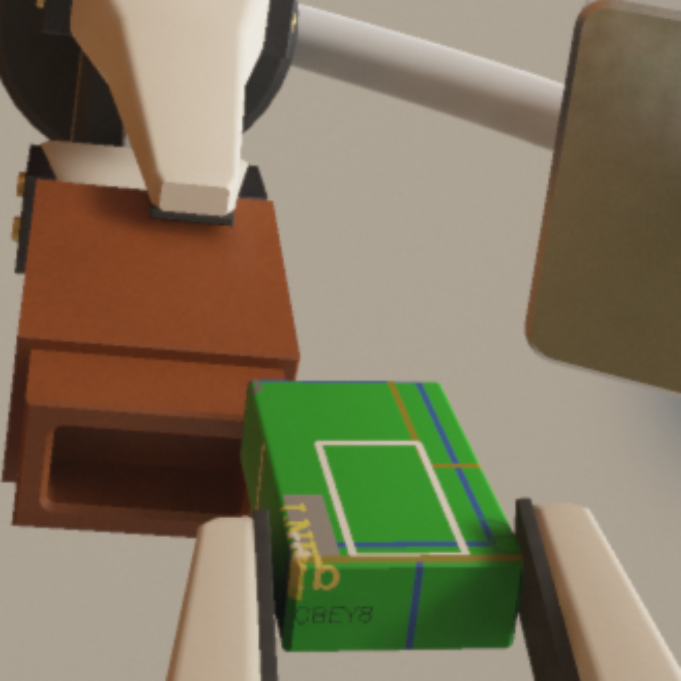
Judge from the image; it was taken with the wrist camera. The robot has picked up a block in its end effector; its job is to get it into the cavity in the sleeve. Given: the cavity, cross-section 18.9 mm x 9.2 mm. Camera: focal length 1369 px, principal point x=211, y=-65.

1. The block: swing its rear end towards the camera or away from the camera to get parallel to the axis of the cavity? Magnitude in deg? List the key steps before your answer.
If it were straight, the block would be seen about 41° from end-on
It's seen about 36° from end-on
Its rear end leans 41 - 36 = 5° towards the camera, so its leading end points away from the camera
Answer: Away, 5 deg
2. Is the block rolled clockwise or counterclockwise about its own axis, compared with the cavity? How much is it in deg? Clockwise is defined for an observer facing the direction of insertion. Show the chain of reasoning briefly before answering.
Across its leading end, its midline runs from x=249, y=417 to x=428, y=418
Matched to the cavity, that would run from x=249, y=413 to x=428, y=422
So it's rolled about 3° counterclockwise
Answer: Counterclockwise, 3 deg
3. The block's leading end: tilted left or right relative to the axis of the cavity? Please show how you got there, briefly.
Leading end at x=339, y=418
20 mm back along its center line: x=391, y=566
If it were straight, that would be at x=374, y=590
The difference has a component of 18.4 px right
At about 12.61 px/mm, that's 18.4 / 12.61 = 1.5 mm
Its rear end leans asin(1.5 / 20) = 4° that way, so its leading end points left
Answer: Left
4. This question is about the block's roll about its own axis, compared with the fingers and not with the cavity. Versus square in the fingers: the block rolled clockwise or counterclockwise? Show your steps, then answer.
Across its leading end, its midline runs from x=249, y=417 to x=428, y=418
Square in the fingers, that would run from x=248, y=428 to x=429, y=407
So it's rolled about 8° clockwise
Answer: Clockwise
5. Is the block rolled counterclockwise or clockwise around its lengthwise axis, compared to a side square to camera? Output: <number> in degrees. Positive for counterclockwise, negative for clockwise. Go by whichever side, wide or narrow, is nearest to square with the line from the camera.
-23
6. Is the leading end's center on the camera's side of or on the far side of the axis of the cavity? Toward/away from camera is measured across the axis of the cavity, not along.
Camera's side
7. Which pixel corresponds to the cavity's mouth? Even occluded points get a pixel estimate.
x=149, y=475
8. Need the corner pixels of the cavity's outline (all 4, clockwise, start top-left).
x=54, y=429, x=255, y=444, x=241, y=520, x=45, y=506
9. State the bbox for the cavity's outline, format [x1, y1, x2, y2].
[45, 429, 255, 520]
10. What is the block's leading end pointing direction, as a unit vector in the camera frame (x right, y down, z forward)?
[-0.11, -0.25, 0.96]
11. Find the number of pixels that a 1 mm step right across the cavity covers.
10.6
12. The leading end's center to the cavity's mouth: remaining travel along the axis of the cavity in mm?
1.0 mm
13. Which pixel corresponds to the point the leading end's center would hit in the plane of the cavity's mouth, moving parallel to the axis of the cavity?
x=338, y=410
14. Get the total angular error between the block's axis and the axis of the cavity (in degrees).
7 deg
